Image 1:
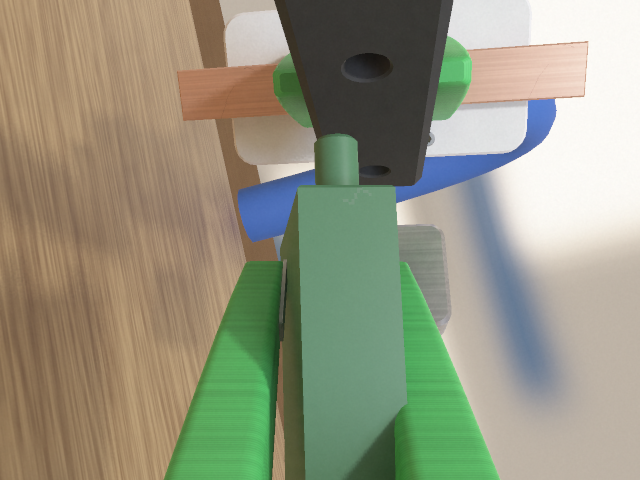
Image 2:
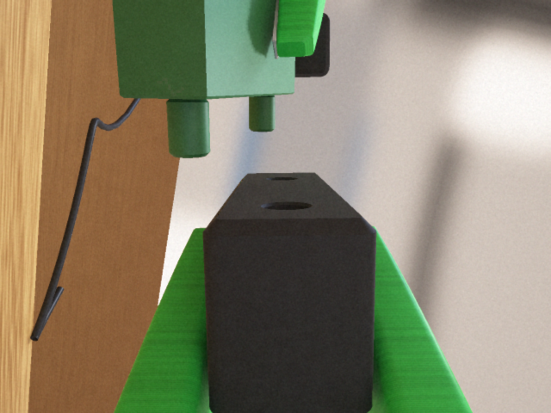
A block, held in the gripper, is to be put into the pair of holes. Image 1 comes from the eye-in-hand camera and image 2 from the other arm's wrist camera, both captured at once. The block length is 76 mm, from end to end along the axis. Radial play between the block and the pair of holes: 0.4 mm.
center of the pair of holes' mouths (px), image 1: [371, 130]
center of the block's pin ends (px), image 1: [319, 178]
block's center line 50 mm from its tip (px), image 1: [328, 460]
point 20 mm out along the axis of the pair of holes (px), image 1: [373, 232]
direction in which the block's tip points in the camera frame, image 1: [-0.03, -0.99, 0.14]
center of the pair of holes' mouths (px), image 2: [283, 189]
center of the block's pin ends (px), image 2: [233, 140]
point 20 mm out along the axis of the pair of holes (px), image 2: [282, 86]
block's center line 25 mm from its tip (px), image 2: [232, 5]
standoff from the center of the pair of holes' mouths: 9.7 mm
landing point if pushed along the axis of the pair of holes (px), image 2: [235, 188]
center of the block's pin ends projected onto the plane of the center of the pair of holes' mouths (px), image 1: [319, 130]
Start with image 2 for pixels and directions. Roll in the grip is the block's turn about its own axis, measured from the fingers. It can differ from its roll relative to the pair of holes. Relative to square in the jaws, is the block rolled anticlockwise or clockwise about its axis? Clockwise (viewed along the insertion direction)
clockwise
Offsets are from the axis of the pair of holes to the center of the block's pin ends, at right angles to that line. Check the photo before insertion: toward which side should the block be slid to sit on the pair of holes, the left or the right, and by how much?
The right, 9.8 mm
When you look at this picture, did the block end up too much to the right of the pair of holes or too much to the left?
left
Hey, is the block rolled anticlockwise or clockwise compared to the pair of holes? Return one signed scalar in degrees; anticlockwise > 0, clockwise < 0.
-14
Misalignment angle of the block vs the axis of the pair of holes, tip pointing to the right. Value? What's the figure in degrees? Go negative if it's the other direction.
-1
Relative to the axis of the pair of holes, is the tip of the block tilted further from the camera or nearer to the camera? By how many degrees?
further, 6°
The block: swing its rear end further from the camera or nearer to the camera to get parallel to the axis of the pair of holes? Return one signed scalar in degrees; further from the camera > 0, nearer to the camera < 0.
6
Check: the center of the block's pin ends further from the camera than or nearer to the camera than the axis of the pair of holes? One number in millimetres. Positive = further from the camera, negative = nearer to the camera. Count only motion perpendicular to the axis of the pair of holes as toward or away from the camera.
1.8
